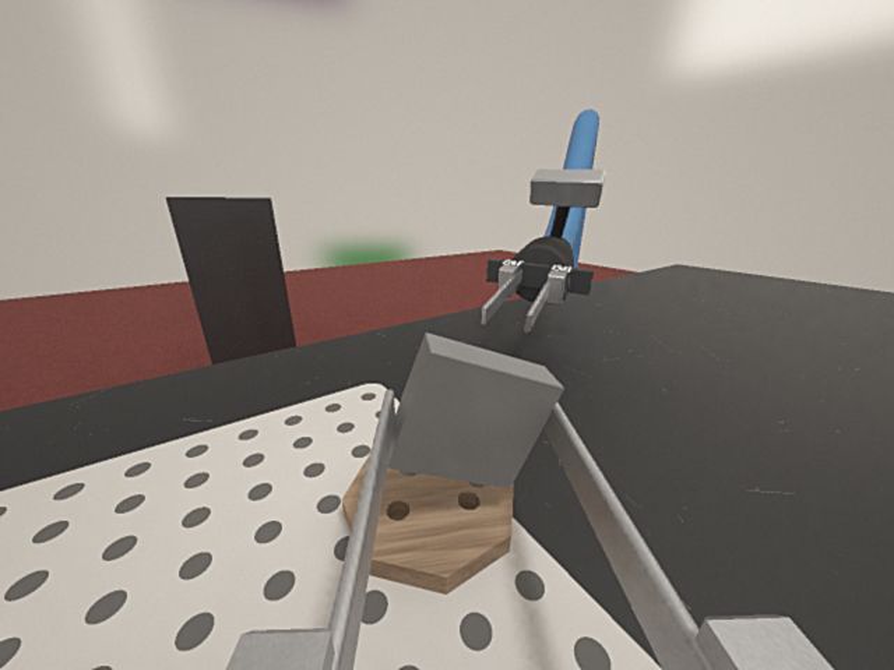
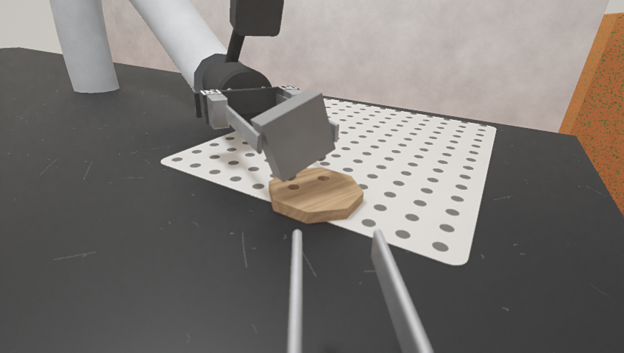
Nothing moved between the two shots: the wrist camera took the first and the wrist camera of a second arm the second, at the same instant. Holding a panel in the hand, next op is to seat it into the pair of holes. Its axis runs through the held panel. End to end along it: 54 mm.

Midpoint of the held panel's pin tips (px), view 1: (442, 475)
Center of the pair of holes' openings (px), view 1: (434, 505)
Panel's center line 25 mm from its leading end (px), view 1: (464, 425)
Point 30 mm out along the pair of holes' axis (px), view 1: (433, 446)
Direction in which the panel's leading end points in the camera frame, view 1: [-0.34, 0.89, 0.31]
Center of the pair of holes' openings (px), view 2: (308, 182)
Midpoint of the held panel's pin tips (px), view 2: (306, 168)
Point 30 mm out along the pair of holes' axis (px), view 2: (310, 147)
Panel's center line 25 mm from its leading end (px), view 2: (298, 141)
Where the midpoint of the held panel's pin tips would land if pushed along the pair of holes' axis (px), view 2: (306, 183)
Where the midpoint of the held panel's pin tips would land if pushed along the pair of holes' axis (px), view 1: (441, 501)

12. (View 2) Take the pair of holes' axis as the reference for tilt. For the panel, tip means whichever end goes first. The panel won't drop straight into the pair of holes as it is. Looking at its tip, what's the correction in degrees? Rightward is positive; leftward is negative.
-16°

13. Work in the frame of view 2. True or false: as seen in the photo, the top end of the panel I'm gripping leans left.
True

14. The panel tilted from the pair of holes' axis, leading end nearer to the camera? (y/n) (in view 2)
No

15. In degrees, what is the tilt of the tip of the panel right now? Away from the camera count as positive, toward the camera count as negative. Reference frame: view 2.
+11°

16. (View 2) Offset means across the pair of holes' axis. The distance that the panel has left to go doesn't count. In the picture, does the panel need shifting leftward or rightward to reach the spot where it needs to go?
It needs shifting rightward.

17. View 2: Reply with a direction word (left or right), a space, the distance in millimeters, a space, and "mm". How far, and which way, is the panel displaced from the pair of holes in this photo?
left 2.0 mm

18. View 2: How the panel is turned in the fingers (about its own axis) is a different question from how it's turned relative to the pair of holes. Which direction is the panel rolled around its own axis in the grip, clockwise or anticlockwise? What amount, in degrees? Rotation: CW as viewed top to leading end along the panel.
7° anticlockwise

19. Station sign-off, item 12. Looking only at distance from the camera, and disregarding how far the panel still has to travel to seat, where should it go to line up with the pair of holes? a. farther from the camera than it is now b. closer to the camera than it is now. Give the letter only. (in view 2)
a

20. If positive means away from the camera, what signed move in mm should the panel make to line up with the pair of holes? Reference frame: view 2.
+3.1 mm

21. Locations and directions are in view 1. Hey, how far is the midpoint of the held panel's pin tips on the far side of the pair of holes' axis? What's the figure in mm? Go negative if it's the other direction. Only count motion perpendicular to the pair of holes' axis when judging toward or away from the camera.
1.9

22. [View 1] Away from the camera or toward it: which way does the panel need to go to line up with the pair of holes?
toward
